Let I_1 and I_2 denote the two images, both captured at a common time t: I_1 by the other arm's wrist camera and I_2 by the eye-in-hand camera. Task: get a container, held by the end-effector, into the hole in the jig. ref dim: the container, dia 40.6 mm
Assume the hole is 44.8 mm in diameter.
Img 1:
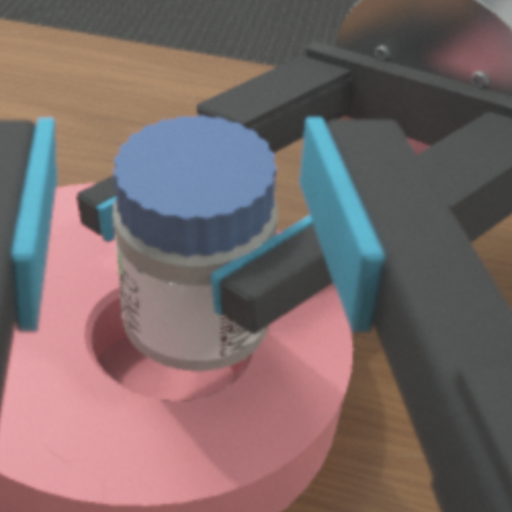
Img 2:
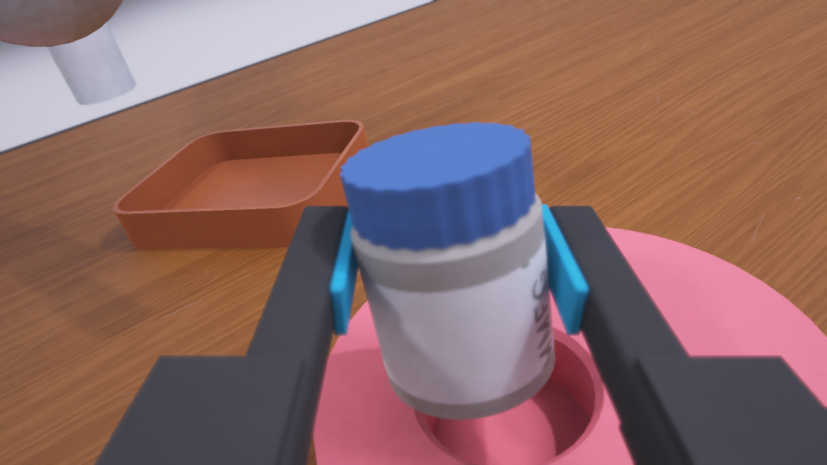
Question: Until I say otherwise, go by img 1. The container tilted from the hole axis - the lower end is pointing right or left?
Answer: Right

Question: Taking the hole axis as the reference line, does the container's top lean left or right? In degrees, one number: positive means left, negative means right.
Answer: 5

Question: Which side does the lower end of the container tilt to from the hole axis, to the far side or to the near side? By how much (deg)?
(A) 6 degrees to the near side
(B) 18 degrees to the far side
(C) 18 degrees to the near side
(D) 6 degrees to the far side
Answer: D

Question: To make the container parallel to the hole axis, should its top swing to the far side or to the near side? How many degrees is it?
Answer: 6 degrees to the far side

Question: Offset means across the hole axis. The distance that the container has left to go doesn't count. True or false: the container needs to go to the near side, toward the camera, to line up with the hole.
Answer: False
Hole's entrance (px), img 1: (168,334)
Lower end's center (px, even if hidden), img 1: (196,316)
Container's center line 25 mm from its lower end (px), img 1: (195,251)
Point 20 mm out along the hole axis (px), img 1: (174,282)
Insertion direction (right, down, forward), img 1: [-0.04, 0.83, 0.56]
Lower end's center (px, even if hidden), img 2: (470,362)
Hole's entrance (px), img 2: (504,384)
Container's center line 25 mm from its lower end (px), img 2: (455,276)
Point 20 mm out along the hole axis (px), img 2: (497,328)
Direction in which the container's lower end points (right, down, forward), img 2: [0.18, 0.88, 0.43]
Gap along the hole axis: 12.0 mm
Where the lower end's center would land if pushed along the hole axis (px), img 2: (476,394)
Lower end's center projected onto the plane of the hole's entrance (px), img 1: (192,347)

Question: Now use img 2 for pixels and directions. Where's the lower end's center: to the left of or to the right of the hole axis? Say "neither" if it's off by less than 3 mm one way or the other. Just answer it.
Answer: Left

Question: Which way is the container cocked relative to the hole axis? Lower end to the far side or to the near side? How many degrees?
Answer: 8 degrees to the near side

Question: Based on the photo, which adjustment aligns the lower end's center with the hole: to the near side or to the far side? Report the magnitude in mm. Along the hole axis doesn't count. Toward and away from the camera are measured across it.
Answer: 2.3 mm to the far side
